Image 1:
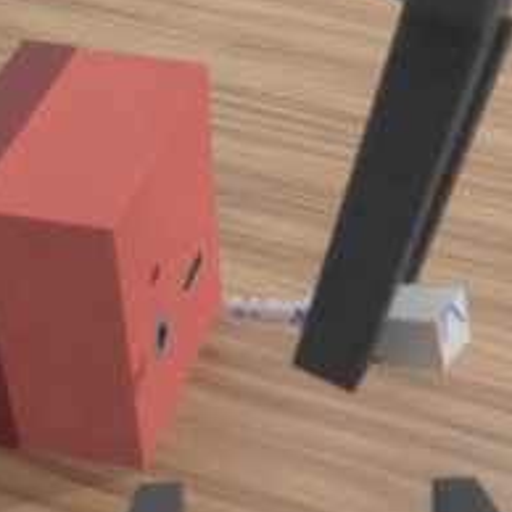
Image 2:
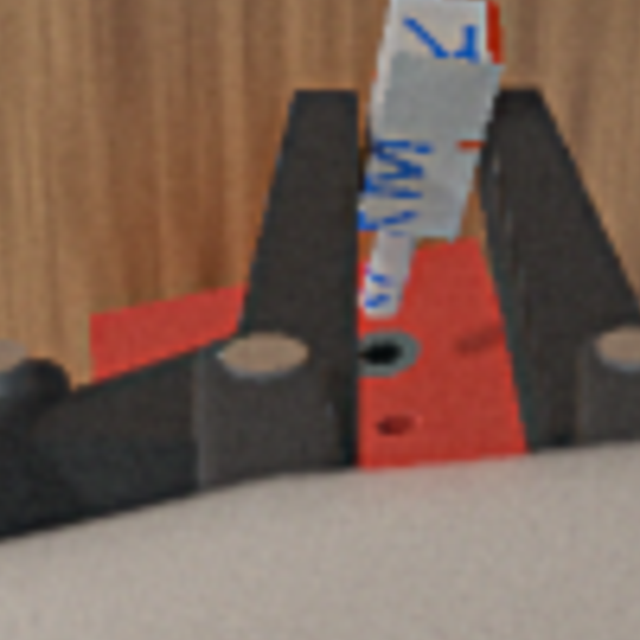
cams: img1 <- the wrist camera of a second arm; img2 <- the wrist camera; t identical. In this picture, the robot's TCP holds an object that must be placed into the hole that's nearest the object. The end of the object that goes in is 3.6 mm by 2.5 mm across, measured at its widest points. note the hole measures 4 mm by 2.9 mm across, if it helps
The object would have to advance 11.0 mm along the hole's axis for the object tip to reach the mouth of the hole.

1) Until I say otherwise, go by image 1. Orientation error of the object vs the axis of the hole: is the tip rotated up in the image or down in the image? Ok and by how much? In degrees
Down, 2 degrees

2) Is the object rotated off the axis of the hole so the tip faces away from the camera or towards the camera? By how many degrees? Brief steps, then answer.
If it were straight, the object would be seen about 76° from end-on
It's seen about 54° from end-on
Its rear end leans 76 - 54 = 22° towards the camera, so its tip points away from the camera
Final answer: Away, 22 degrees

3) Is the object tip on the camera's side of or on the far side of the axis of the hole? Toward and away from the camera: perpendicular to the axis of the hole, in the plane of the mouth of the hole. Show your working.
Image 1: tip at (230, 307), hole at (155, 277)
Image 2: tip at (379, 308), hole at (398, 422)
Let g be the gap along the axis, d the offset away from image 1's camera, and s the offset downward in image 1
s ≈ 2.5 mm
In image 1 it looks 11.1 mm out along the axis: 0.95 g + 0.3 d = 11.1
In image 2 it looks 0.1 mm across the axis (right is positive): -0.78 d + 0.62 s = 0.1
Solving: g = 11.1 mm, d = 1.9 mm
Final answer: Far side
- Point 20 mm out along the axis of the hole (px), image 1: (292, 298)
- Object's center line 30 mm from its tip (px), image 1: (419, 327)
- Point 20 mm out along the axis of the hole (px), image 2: (366, 247)
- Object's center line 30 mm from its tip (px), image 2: (437, 69)
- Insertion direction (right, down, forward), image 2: [0.16, 0.84, 0.51]
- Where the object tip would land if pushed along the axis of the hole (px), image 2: (396, 401)
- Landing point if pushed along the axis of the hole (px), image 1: (156, 295)
